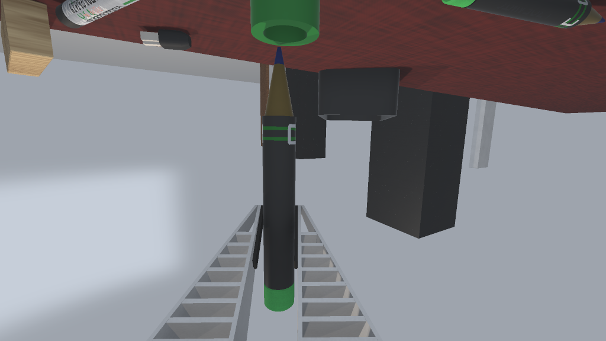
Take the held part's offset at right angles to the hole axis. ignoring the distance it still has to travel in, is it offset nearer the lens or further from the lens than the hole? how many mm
further from the lens, 12.2 mm
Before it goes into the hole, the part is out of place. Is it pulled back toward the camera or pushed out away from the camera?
Pushed out
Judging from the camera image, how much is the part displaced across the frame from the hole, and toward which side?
2.8 mm toward the left
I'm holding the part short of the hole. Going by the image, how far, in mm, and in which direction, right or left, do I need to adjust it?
2.8 mm, right
